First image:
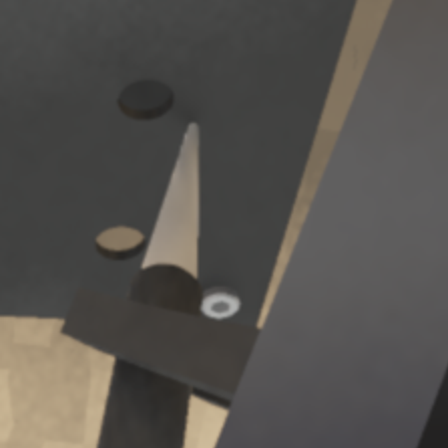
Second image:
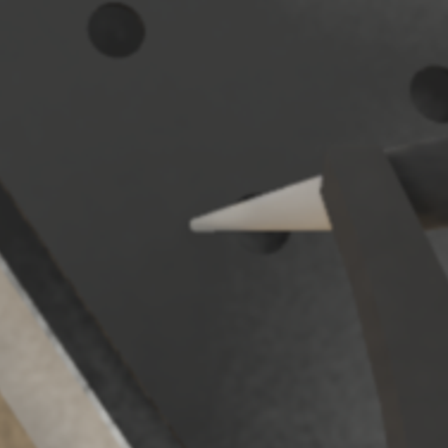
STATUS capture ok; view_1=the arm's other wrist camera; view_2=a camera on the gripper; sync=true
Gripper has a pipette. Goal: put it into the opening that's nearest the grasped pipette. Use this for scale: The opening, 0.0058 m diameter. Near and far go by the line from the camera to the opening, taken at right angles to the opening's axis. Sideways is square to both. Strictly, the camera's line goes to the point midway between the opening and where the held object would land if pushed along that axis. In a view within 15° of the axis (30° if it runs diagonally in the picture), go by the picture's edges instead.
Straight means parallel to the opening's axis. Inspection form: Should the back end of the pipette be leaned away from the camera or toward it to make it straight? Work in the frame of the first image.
The back end should be leaned 14.3° away from the camera.
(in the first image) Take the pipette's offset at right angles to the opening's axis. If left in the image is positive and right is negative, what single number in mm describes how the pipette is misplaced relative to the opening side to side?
-4 mm
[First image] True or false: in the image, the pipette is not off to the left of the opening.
True
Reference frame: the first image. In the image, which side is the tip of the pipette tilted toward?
Right
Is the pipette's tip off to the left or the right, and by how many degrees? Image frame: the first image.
The right, 9.6°
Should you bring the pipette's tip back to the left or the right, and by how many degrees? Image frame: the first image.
The left, 9.6°
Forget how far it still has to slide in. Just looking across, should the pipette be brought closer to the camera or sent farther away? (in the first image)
closer
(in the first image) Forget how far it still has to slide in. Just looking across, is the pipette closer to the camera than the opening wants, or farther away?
farther away
